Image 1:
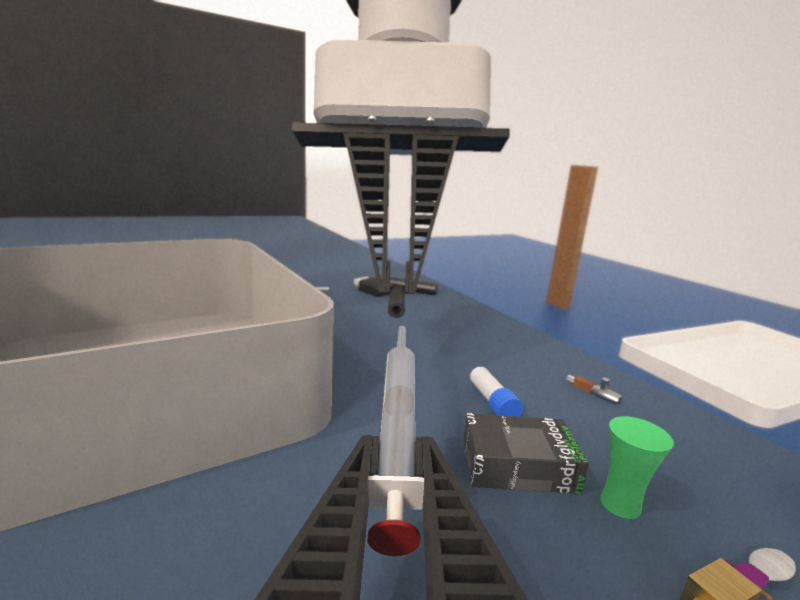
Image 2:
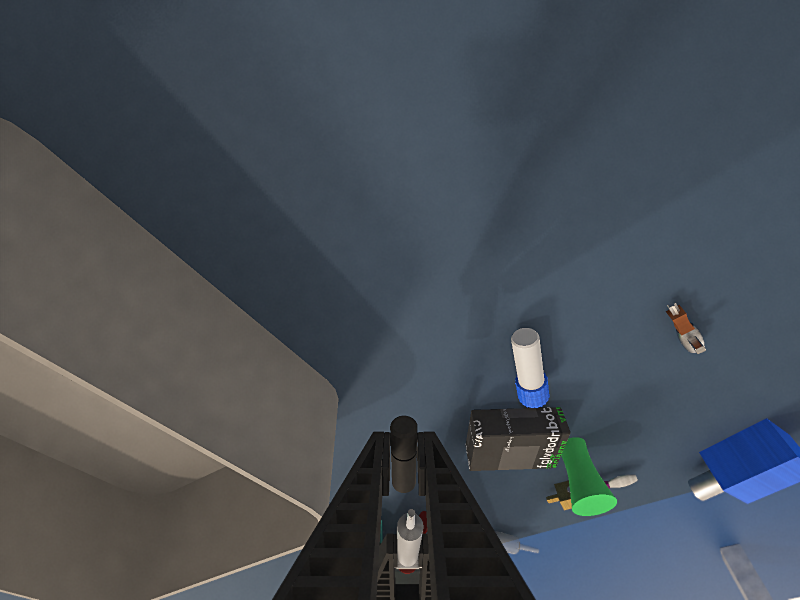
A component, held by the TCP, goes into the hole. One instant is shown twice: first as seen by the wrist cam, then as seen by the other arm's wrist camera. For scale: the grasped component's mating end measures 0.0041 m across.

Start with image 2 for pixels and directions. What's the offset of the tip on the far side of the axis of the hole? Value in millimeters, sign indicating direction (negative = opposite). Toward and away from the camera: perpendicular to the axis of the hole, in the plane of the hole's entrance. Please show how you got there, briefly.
Image 2: tip at (411, 512), hole at (403, 482)
Image 1: tip at (402, 328), hole at (396, 310)
Let g be the gap along the axis, d the offset away from image 2's camera, and s the offset to the right in image 2
s ≈ 3.4 mm
In image 2 it looks 12.7 mm out along the axis: 0.49 g - 0.87 d + 0.02 s = 12.7
In image 1 it looks 9.0 mm out along the axis: 0.32 g + 0.95 d - 0.05 s = 9.0
Solving: g = 26.9 mm, d = 0.6 mm
Answer: +0.6

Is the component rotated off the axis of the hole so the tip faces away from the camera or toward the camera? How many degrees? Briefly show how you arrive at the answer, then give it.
Tip at (411, 512)
50 mm back along its center line: (409, 538)
If it were straight, that would be at (410, 560)
The difference has a component of 21.2 px away from the camera
At about 2.03 px/mm, that's 21.2 / 2.03 = 10.4 mm
Its rear end leans asin(10.4 / 50) = 12° that way, so its tip points toward the camera
Answer: toward, 12°

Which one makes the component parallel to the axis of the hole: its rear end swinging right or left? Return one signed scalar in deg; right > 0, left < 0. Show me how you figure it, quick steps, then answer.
Tip at (411, 512)
50 mm back along its center line: (409, 538)
If it were straight, that would be at (410, 560)
The difference has a component of 1.4 px left
At about 1.92 px/mm, that's 1.4 / 1.92 = 0.7 mm
Its rear end leans asin(0.7 / 50) = 1° that way, so its tip points right
Answer: +1
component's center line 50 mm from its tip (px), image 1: (399, 395)
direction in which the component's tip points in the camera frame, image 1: [0.02, -0.50, 0.87]
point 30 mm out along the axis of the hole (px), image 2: (403, 517)
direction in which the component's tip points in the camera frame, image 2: [0.01, -0.63, -0.77]
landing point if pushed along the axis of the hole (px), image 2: (412, 480)
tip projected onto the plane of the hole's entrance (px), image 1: (402, 311)

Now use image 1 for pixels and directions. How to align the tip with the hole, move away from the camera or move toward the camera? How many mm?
toward, 0.5 mm
